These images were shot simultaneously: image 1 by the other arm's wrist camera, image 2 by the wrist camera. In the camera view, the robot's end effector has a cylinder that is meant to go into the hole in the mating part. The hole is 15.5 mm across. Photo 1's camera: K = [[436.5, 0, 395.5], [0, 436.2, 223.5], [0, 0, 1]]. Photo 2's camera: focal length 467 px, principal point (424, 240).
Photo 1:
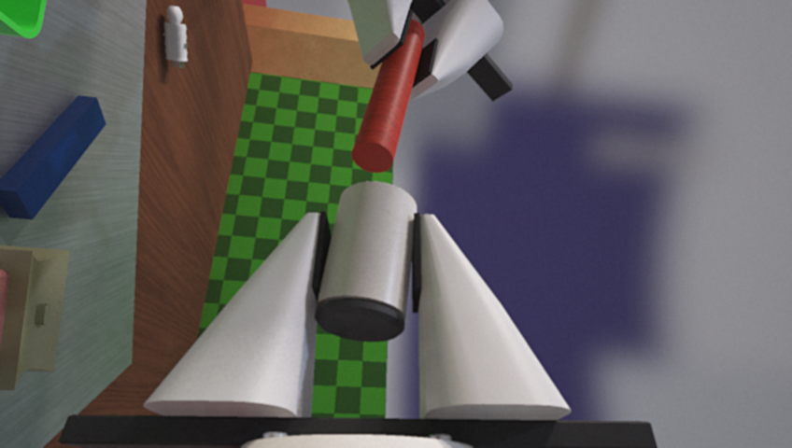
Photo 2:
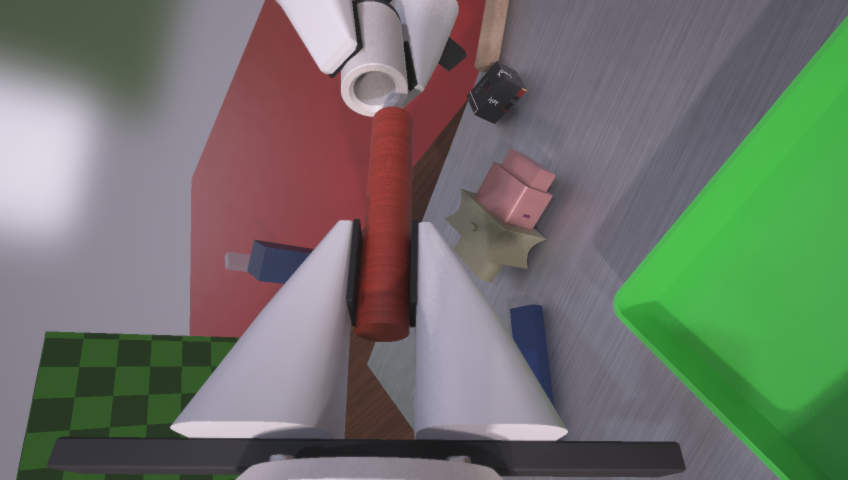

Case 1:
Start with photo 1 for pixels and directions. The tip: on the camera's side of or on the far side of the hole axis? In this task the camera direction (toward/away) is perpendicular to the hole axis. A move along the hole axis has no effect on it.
Camera's side
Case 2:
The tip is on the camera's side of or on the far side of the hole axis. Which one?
Camera's side
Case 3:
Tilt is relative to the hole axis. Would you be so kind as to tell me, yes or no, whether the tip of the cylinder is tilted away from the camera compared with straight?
No
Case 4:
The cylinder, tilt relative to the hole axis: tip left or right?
Left
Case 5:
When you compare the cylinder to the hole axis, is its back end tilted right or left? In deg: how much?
4° right
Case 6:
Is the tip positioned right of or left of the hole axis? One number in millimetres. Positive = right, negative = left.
-4.5
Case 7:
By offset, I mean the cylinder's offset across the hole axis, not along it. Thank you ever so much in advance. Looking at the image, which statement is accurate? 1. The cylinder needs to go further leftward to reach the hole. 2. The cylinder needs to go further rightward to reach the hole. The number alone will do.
2
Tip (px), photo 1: (372, 157)
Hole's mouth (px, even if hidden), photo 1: (378, 204)
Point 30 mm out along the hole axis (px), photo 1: (389, 136)
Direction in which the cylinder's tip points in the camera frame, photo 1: [-0.17, 0.79, -0.59]
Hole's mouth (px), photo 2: (374, 92)
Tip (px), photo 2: (393, 122)
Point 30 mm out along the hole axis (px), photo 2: (378, 154)
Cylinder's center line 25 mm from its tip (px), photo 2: (390, 178)
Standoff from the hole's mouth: 15.6 mm
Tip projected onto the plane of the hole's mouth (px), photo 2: (390, 91)
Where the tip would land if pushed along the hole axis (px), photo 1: (365, 196)
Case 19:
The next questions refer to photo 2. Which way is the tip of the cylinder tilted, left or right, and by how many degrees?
Right, 5 degrees
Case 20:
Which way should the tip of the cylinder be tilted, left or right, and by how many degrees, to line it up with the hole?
Left, 5 degrees
